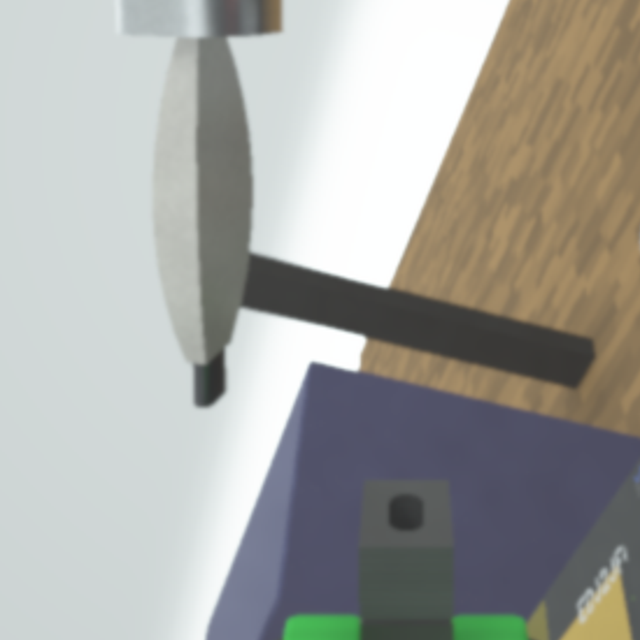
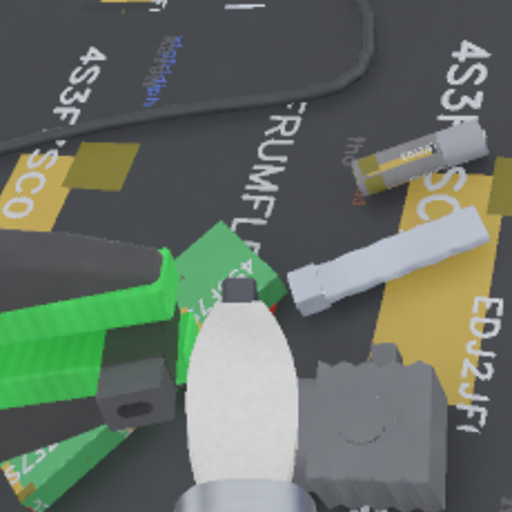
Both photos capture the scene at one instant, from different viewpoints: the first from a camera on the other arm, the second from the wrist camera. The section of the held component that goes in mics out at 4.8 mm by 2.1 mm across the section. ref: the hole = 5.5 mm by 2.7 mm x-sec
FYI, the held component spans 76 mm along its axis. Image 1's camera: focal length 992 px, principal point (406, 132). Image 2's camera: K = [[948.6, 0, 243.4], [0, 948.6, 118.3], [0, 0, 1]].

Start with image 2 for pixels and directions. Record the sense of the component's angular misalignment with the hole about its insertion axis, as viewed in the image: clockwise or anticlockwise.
clockwise
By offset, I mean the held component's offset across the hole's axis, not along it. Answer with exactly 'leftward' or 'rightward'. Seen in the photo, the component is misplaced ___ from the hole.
rightward
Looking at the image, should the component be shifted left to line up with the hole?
Yes
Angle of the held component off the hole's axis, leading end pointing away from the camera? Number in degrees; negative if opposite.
-1
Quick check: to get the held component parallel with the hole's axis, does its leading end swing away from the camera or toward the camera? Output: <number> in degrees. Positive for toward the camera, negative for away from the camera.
-1
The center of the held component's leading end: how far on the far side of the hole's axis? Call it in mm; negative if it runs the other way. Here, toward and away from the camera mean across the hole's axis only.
-25.0
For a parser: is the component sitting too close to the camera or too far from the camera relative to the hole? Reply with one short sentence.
It is too close to the camera.
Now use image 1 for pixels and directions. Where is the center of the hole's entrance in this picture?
(406, 512)
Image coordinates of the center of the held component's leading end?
(210, 398)
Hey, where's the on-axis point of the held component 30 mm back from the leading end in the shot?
(203, 101)
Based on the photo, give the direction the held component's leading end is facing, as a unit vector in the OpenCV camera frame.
[-0.01, 0.99, 0.16]
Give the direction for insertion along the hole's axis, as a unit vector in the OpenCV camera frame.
[0.00, 0.99, 0.16]
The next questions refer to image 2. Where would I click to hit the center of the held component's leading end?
(239, 282)
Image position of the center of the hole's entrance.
(135, 409)
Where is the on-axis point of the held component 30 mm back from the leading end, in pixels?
(243, 470)
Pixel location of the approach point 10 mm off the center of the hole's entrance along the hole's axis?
(129, 466)
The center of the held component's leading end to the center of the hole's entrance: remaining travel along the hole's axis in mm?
0.2 mm
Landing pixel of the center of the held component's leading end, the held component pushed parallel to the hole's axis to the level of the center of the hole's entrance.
(239, 282)
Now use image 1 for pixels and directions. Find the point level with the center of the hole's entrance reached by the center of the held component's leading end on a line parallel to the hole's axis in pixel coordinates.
(210, 400)
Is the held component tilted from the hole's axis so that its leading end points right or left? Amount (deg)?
Left, 1°
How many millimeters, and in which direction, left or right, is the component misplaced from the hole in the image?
17.0 mm, left
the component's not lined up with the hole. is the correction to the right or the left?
to the right
